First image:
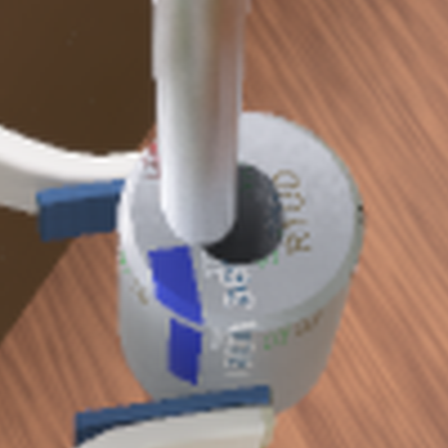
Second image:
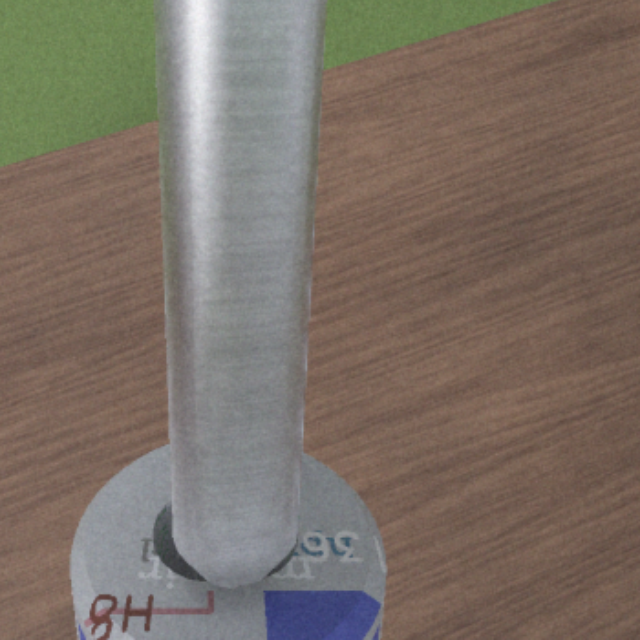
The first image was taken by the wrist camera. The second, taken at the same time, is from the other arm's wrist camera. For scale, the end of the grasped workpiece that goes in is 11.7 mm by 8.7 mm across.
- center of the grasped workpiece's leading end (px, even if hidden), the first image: (196, 218)
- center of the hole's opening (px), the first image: (236, 213)
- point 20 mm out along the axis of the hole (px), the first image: (247, 138)
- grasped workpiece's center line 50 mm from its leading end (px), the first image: (200, 9)
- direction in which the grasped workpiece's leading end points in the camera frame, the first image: [0.03, 0.31, 0.95]
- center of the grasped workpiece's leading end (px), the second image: (235, 560)
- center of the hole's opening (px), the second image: (225, 530)
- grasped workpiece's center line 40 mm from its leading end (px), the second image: (238, 154)
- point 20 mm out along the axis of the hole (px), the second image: (222, 365)
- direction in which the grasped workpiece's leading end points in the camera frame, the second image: [0.01, 0.94, 0.33]
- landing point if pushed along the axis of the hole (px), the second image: (235, 577)
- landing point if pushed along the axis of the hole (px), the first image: (196, 225)
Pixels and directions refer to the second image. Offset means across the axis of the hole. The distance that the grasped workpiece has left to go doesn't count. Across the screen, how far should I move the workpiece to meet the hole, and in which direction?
1.0 mm to the left
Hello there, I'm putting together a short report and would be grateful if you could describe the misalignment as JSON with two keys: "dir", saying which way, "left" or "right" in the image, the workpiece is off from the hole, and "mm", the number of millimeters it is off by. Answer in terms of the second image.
{"dir": "right", "mm": 1.0}
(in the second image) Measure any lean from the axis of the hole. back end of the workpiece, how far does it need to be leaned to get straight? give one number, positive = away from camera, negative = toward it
+2°
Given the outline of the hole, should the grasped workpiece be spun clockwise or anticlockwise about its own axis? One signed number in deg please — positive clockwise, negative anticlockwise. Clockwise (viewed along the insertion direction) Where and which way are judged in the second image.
11
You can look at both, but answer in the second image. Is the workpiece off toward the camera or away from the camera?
toward the camera
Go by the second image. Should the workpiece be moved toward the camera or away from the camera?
away from the camera
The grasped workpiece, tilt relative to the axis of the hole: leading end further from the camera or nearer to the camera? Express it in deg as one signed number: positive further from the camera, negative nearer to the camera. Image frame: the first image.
1
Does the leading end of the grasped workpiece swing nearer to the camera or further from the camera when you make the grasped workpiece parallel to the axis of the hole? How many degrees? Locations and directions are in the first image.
nearer, 1 deg
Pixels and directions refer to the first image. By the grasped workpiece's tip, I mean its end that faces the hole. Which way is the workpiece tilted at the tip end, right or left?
Right
